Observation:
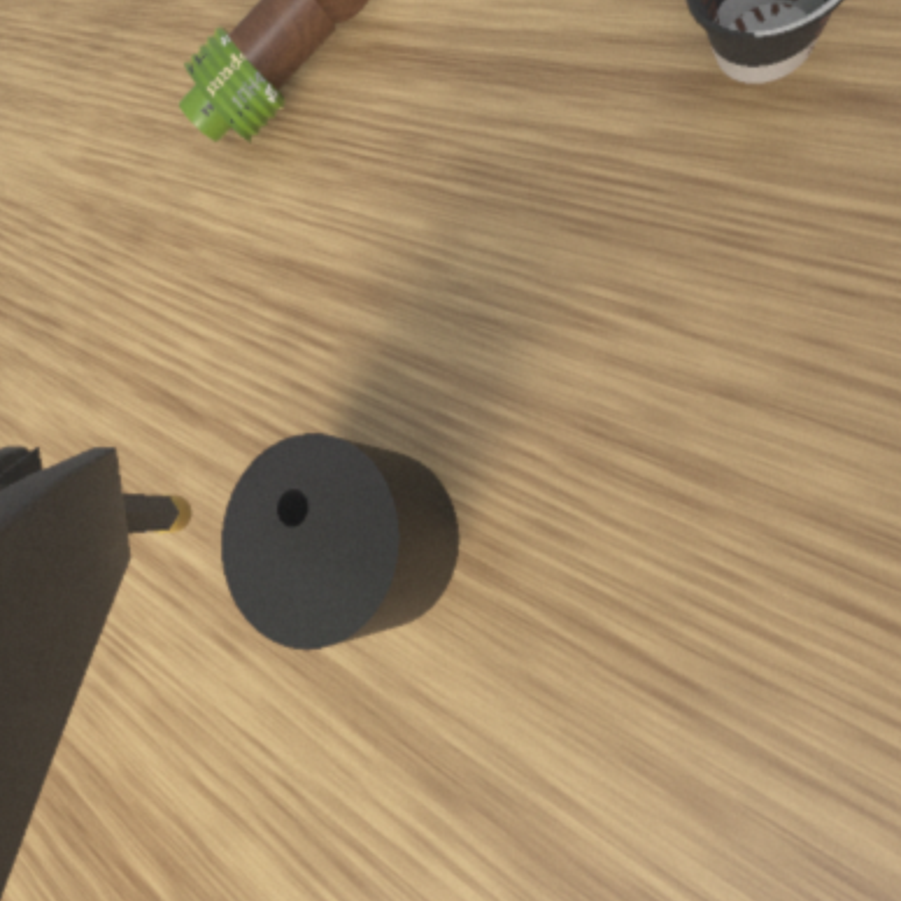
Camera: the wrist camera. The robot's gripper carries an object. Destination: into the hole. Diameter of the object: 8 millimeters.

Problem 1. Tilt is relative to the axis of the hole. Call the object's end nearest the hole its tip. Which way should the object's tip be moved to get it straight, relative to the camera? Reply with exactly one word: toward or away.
toward

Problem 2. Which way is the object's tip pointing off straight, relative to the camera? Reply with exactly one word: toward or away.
away

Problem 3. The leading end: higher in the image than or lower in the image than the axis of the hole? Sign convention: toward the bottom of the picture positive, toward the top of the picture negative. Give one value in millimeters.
2.5

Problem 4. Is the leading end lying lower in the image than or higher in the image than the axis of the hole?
Lower

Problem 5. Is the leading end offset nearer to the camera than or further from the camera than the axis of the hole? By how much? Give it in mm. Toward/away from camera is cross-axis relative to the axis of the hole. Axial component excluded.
15.4 mm further
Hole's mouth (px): (292, 508)
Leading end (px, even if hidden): (174, 513)
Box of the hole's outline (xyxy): [277, 488, 308, 527]
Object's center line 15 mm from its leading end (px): (149, 514)
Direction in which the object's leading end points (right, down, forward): [0.00, 0.19, 0.98]
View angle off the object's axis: 18 degrees
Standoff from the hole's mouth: 21.7 mm
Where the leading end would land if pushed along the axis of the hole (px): (239, 516)
